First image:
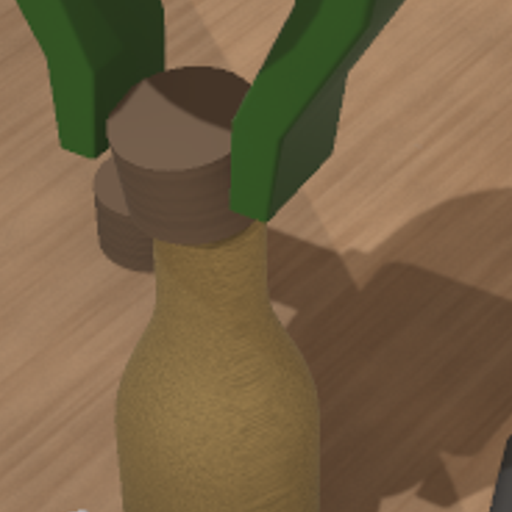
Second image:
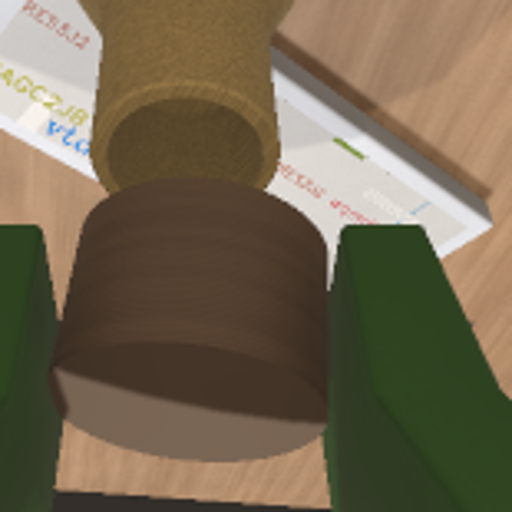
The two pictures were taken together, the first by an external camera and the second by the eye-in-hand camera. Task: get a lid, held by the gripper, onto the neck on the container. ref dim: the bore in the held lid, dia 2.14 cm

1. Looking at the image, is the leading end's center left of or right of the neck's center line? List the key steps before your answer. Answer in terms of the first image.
Leading end at (201, 193), neck at (208, 212)
Gap along the axis ≈ 8.8 mm
Pushed straight on, it lands at (203, 232)
Its miss has a component of 6.3 px left
Scale that way ≈ 5.84 px/mm
Offset = 6.3 / 5.84 = 1.1 mm
=> Left

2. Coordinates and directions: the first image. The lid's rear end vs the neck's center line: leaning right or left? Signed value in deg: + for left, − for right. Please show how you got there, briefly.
Leading end at (201, 193)
10 mm back along its center line: (190, 148)
If it were straight, that would be at (199, 146)
The difference has a component of 8.6 px left
At about 6.11 px/mm, that's 8.6 / 6.11 = 1.4 mm
Its rear end leans asin(1.4 / 10) = 8° that way, so its leading end points right
=> 8

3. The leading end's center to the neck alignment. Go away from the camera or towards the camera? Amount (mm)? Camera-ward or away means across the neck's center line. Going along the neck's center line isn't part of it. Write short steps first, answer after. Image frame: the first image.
The first image: leading end at (201, 193), neck at (208, 212)
The second image: leading end at (203, 255), neck at (184, 159)
Let g be the gap along the axis, d the offset away from the first image's camera, and s the offset to the right in the first image
s ≈ -1.1 mm
In the first image it looks 3.2 mm out along the axis: 0.75 g + 0.66 d = 3.2
In the second image it looks 9.7 mm out along the axis: 0.68 g - 0.62 d - 0.4 s = 9.7
Solving: g = 8.9 mm, d = -5.2 mm
=> 5.2 mm away

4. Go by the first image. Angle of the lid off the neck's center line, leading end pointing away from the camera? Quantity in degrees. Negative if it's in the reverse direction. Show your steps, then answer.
Leading end at (201, 193)
10 mm back along its center line: (190, 148)
If it were straight, that would be at (199, 146)
The difference has a component of 1.2 px towards the camera
At about 3.91 px/mm, that's 1.2 / 3.91 = 0.3 mm
Its rear end leans asin(0.3 / 10) = 2° that way, so its leading end points away from the camera
=> 2
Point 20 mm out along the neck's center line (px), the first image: (204, 120)
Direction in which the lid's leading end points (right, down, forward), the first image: [0.15, 0.62, 0.77]
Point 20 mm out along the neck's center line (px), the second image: (183, 315)
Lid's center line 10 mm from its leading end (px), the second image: (193, 342)
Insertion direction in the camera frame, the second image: [0.00, -0.74, 0.67]
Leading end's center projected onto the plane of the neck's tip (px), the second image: (202, 193)
